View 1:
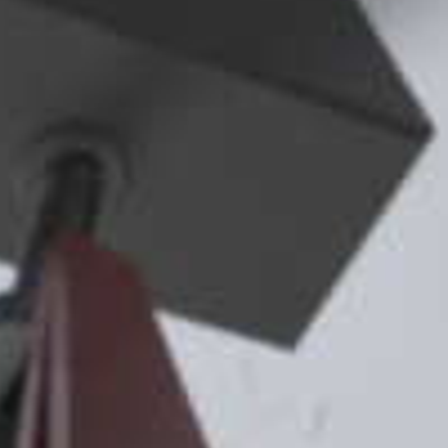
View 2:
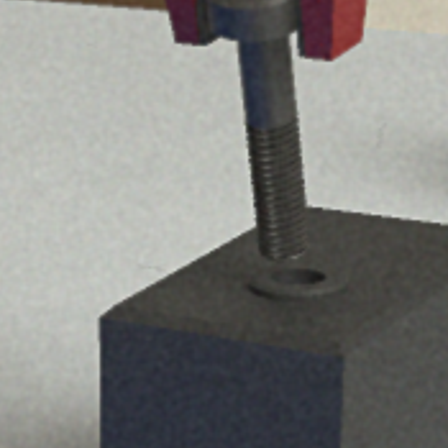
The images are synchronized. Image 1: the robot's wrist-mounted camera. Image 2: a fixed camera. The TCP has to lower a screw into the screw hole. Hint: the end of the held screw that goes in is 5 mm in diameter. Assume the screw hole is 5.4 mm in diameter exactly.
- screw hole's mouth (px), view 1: [73, 179]
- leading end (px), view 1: [73, 185]
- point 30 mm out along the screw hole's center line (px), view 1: [137, 420]
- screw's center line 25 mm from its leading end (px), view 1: [29, 352]
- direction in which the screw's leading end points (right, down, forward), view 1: [0.14, -0.45, 0.88]
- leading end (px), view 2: [284, 249]
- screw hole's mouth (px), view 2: [298, 276]
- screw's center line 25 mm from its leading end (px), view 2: [260, 13]
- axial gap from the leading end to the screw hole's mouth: 2.8 mm
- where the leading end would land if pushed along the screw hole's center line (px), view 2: [283, 277]
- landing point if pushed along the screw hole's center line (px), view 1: [68, 165]
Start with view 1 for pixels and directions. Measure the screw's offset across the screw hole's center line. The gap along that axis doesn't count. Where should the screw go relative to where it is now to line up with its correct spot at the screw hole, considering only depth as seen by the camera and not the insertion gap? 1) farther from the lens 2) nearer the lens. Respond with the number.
1
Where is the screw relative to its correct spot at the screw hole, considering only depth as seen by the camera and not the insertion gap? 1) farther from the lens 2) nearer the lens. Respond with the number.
2
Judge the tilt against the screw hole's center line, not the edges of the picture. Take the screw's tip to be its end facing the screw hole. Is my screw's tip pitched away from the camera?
Yes.
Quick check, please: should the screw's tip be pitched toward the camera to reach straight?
Yes
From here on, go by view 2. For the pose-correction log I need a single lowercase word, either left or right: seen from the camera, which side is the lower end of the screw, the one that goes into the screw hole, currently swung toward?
right
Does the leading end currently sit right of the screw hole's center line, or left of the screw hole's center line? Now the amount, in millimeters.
left, 1.3 mm
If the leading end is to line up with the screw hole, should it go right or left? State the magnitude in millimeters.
right, 1.3 mm
